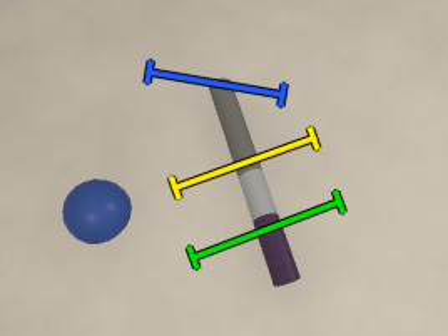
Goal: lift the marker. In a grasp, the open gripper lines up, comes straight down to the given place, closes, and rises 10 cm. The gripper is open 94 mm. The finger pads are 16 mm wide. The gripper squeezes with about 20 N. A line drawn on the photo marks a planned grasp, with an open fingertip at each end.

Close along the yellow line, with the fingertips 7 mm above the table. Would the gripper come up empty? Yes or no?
No
